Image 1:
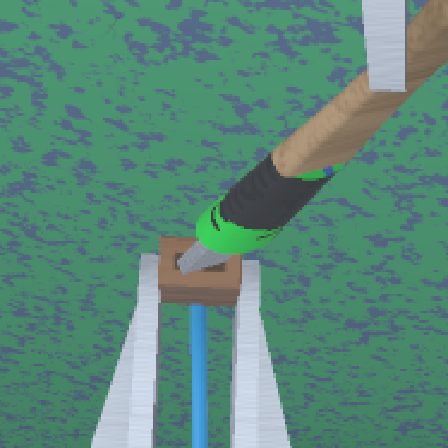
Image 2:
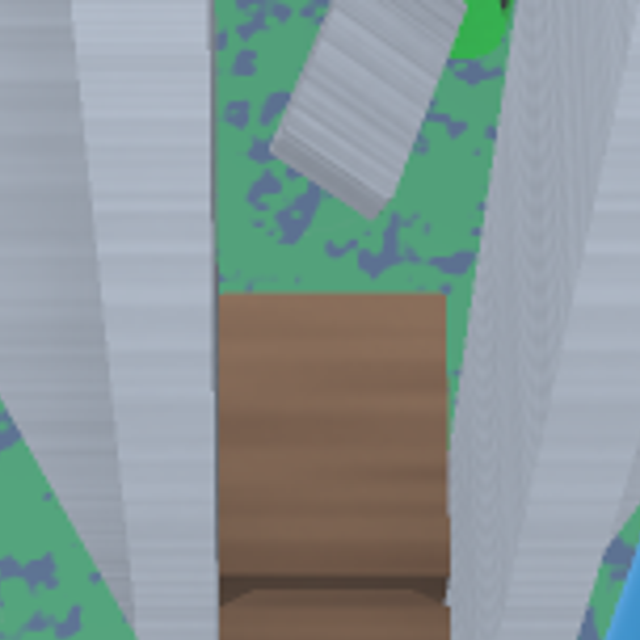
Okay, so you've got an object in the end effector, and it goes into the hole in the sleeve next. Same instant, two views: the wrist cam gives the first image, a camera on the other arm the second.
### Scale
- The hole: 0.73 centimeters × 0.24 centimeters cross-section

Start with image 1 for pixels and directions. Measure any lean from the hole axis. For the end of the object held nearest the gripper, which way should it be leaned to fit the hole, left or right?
left
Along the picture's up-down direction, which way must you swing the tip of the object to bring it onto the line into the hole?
Upward
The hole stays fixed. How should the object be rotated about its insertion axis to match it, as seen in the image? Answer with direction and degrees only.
clockwise 24.1 degrees
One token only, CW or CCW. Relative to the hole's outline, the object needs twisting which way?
CW
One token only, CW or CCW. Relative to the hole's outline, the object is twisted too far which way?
CCW
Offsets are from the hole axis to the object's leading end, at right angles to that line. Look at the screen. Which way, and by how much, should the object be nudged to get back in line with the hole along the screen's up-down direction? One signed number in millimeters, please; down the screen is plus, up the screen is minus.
-1 mm
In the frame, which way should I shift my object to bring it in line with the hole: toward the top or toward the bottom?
top
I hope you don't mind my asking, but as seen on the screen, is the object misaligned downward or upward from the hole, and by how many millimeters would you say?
Downward, 1 mm
